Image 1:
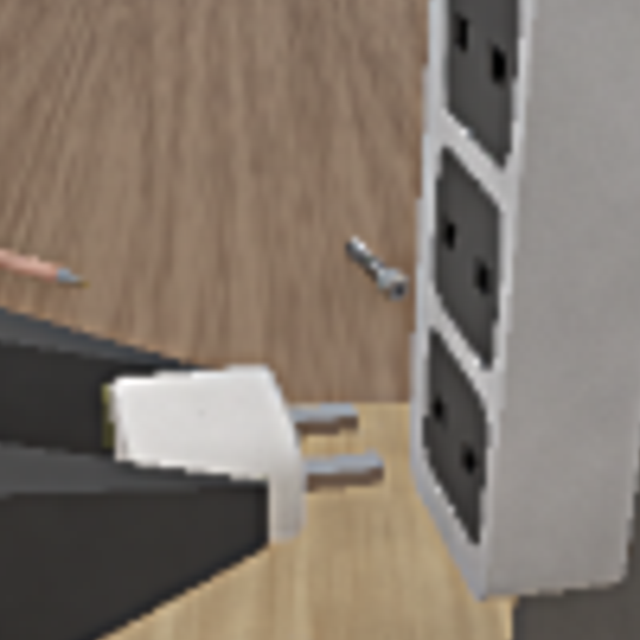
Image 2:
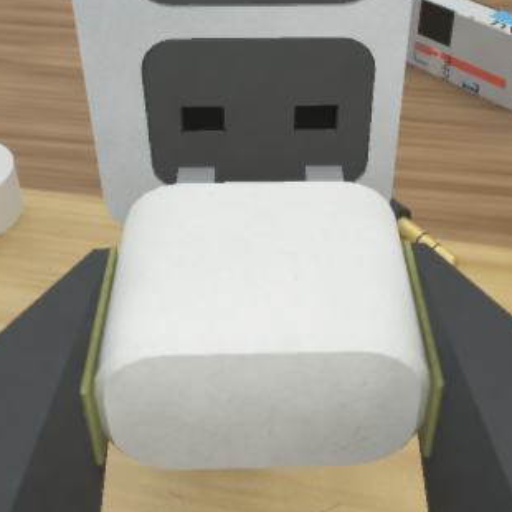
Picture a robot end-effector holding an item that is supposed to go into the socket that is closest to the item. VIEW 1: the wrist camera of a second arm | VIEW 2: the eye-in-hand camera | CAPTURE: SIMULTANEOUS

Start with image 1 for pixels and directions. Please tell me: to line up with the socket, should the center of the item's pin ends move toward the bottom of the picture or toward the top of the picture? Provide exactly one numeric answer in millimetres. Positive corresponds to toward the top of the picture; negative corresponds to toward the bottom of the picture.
-0.4
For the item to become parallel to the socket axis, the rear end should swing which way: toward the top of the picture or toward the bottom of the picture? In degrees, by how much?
0°
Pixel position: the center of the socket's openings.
(453, 434)
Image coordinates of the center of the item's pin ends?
(368, 441)
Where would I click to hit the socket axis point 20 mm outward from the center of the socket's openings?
(362, 444)
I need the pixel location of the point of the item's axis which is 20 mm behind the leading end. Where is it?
(275, 450)
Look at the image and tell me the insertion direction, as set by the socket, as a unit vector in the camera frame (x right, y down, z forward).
[0.97, -0.11, 0.23]
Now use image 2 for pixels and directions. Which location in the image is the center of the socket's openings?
(259, 119)
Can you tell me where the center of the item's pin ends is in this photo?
(260, 174)
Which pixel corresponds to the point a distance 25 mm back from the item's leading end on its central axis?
(261, 272)
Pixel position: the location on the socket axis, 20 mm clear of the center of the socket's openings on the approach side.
(260, 181)
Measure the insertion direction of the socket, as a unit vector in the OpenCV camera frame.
[-0.03, -0.60, 0.80]
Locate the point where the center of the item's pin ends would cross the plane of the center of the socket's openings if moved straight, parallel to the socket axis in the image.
(259, 117)
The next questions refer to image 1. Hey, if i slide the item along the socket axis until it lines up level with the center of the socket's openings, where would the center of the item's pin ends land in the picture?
(453, 432)
